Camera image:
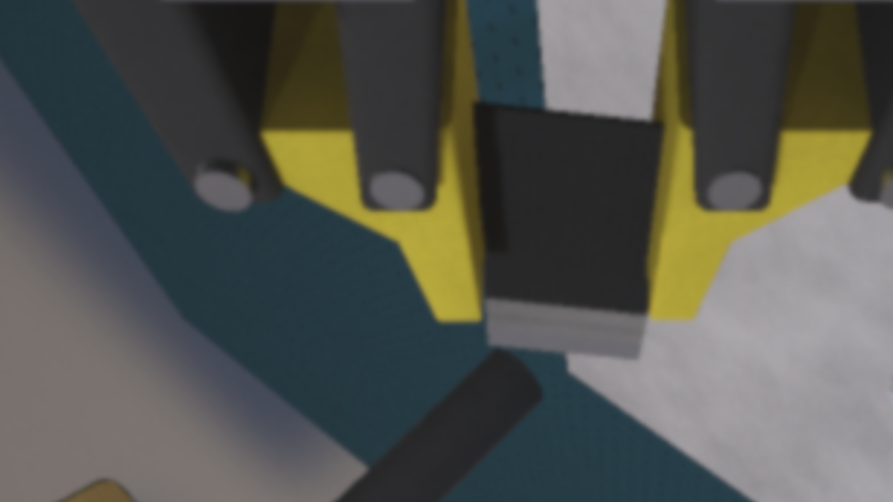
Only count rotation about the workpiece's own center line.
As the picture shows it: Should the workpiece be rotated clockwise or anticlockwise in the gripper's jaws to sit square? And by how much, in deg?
anticlockwise, 6°

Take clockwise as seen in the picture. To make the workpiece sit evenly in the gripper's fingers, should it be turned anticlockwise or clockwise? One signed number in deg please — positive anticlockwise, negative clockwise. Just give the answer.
6
